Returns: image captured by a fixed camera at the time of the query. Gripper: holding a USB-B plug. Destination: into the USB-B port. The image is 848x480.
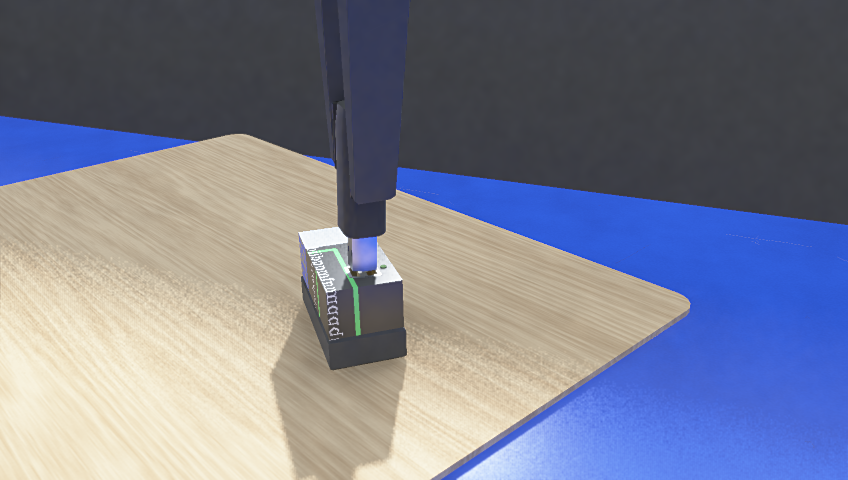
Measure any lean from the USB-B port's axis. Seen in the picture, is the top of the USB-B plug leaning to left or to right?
right
